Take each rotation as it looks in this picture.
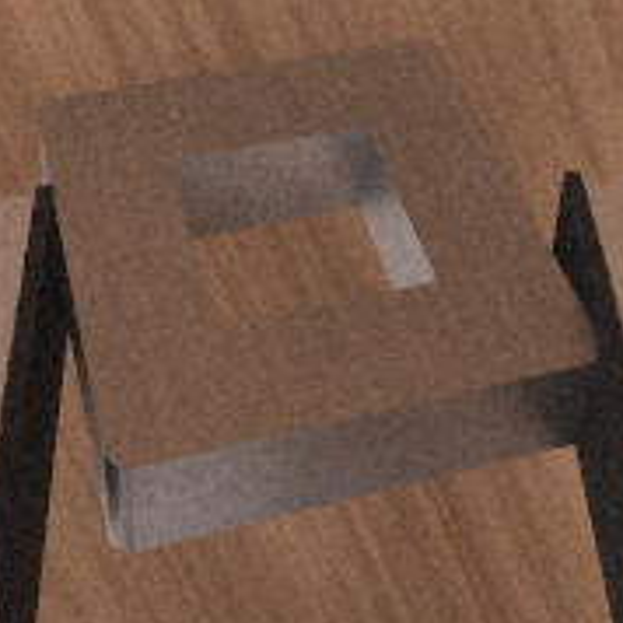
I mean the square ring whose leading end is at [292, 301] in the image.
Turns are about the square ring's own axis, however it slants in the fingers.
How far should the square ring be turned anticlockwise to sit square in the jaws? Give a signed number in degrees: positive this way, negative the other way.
-14
